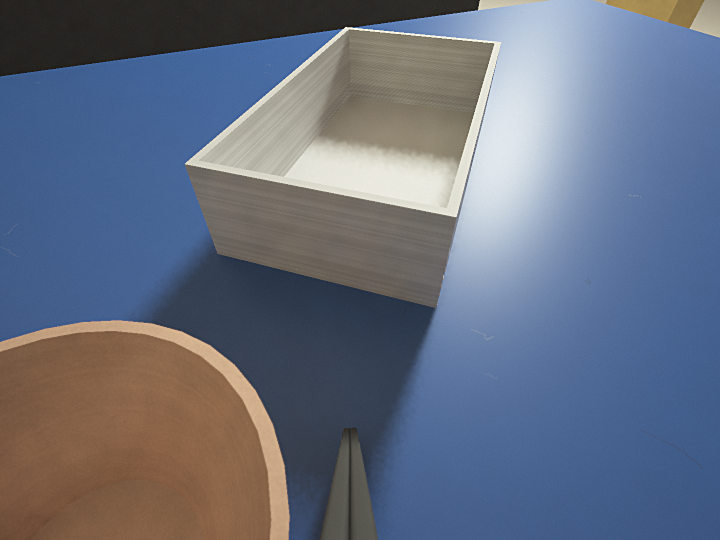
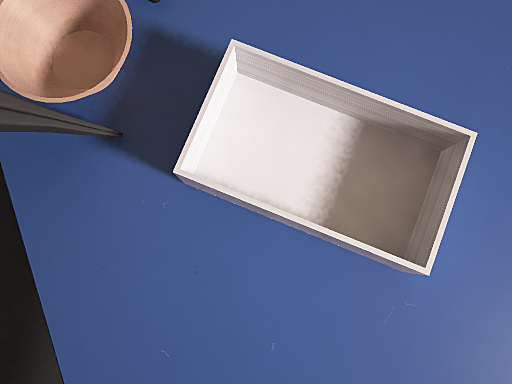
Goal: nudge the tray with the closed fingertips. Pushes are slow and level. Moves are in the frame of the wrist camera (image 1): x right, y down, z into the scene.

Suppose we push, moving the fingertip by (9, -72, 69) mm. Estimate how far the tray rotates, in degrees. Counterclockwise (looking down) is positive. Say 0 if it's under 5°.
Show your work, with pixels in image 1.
The push goes from (350, 432) to (370, 233).
In image 1, it goes mostly up.
The center of mass is at (379, 144). Projected to the push's height, it's at (378, 164).
The push's line passes through the center of mass.
Pushing up, through the center of mass, slides it with almost no turn.
Answer: 0
